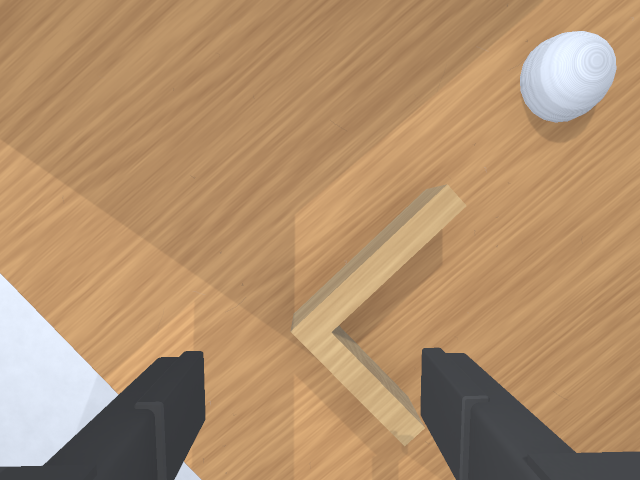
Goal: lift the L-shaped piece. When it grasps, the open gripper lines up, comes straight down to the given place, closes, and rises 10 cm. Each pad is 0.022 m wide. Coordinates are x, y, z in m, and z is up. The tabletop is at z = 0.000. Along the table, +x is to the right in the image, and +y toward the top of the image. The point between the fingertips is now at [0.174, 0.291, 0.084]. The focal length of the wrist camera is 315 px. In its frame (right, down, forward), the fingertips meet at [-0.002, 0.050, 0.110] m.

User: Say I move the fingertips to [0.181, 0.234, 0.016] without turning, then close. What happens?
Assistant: A finger hits the L-shaped piece on the way in.

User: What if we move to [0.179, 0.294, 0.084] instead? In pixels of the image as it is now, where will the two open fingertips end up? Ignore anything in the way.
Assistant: [217, 376] and [432, 373]

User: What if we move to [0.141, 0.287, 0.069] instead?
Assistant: [133, 376] and [325, 373]

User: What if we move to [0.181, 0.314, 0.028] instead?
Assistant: [252, 283] and [396, 281]

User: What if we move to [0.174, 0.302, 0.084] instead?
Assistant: [204, 353] and [421, 350]
